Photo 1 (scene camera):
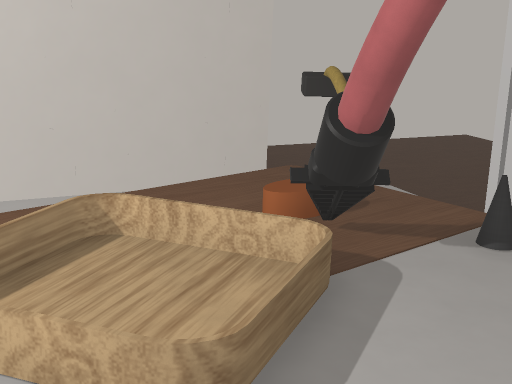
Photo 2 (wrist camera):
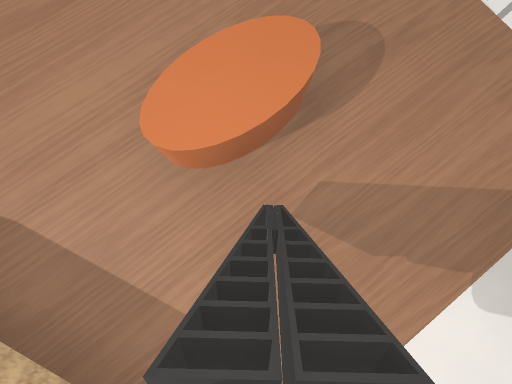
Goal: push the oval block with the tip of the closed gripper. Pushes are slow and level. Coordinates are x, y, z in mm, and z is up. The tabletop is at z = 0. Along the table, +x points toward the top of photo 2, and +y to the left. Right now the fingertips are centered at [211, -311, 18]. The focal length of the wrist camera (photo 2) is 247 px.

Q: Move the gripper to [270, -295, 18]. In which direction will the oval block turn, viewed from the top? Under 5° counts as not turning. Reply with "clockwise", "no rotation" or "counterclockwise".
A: no rotation

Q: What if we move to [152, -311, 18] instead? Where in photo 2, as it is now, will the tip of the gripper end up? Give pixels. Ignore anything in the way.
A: [273, 330]

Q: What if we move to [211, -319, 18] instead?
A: [286, 217]

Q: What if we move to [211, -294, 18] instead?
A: [242, 217]

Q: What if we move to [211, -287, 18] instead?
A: [228, 217]
